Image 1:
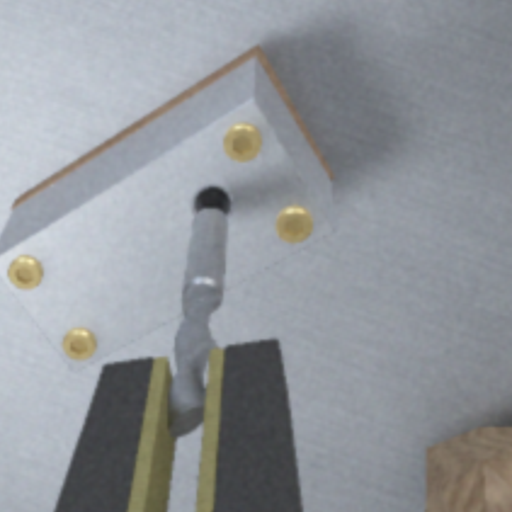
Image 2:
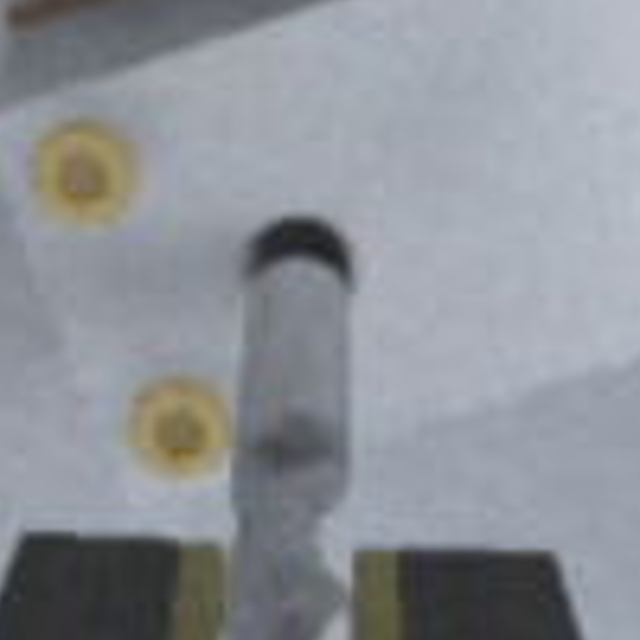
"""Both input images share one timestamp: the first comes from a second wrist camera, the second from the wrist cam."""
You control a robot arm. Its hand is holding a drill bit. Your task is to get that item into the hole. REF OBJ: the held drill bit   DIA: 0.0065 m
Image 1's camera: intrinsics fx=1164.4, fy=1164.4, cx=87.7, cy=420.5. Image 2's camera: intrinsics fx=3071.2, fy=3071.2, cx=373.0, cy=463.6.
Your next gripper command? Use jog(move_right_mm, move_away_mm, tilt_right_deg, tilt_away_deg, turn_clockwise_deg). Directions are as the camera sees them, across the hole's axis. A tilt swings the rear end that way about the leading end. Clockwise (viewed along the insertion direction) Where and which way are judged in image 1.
jog(0.0, -0.1, 0, 0, 0)
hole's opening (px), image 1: (212, 205)
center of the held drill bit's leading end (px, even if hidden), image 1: (210, 224)
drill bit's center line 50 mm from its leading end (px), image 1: (195, 361)
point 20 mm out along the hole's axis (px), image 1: (207, 251)
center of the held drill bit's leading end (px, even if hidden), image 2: (298, 305)
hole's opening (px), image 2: (299, 269)
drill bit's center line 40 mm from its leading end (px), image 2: (289, 544)
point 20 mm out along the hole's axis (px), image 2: (296, 364)
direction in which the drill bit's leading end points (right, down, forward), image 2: [-0.01, -0.35, 0.94]
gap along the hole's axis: 8.3 mm
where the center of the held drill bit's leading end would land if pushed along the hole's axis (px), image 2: (299, 268)
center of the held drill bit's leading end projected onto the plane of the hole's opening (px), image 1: (212, 205)
